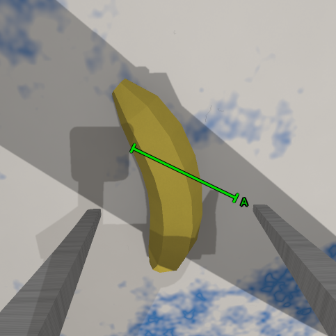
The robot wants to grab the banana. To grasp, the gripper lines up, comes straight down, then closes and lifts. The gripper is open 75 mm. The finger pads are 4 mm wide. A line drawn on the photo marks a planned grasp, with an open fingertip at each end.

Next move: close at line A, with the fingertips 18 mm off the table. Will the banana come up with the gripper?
No.
